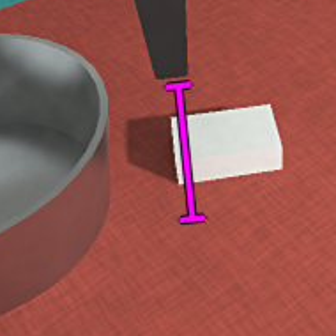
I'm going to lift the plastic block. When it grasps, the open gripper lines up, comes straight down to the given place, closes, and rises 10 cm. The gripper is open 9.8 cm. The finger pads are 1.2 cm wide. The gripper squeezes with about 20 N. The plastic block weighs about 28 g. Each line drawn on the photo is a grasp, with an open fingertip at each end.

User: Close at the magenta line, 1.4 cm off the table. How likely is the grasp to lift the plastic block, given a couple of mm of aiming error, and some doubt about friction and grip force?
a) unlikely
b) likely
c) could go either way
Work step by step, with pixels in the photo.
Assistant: Open fingertips: [178, 85] and [192, 218]
Way in: clear.
The fingers overlap it by 0.4 cm from their tips.
Width at the pads: 3.2 cm
Once gripped, the pads press on it head-on.
Weight: about 28 g
Center of mass: [226, 143], 2.3 cm horizontally from the middle of where it's gripped
The pads can hold that.
Answer: b
